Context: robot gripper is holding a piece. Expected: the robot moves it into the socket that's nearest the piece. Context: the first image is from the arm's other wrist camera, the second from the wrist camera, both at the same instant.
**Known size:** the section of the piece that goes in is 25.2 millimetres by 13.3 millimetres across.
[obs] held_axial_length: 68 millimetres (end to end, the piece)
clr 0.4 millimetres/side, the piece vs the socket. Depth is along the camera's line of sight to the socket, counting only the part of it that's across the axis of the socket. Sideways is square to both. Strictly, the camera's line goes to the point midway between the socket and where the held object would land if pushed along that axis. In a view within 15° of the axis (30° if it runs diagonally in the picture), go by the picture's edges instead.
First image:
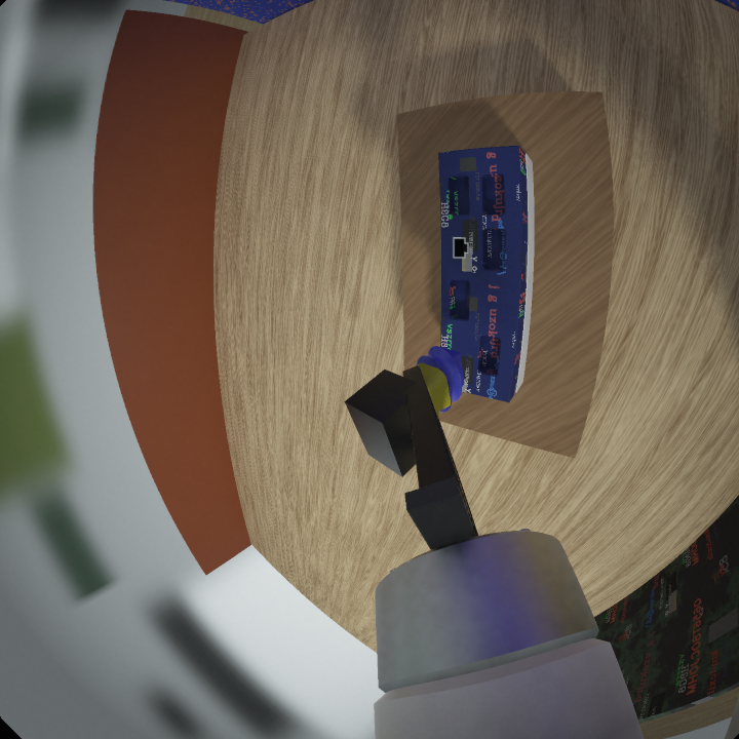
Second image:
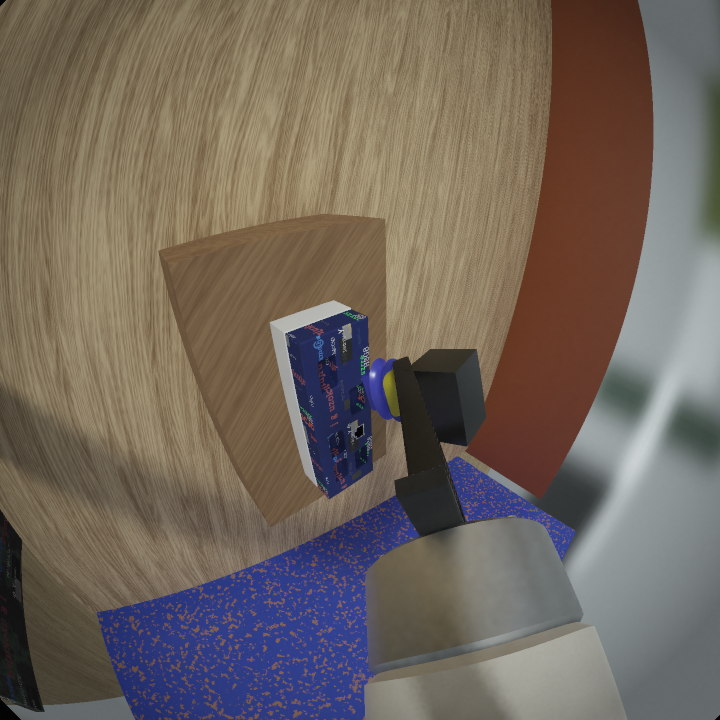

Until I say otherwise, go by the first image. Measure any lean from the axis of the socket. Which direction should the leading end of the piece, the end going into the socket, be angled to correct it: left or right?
left
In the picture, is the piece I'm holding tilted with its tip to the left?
No
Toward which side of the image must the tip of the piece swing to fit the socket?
Left
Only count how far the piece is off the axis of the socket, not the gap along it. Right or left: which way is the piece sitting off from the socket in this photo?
left
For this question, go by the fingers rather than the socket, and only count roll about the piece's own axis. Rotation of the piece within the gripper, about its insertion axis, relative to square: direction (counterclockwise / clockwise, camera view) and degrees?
clockwise, 10°
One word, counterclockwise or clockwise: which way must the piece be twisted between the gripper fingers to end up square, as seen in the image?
counterclockwise
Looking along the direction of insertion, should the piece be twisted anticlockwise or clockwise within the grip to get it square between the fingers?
anticlockwise
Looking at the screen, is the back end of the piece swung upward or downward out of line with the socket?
downward
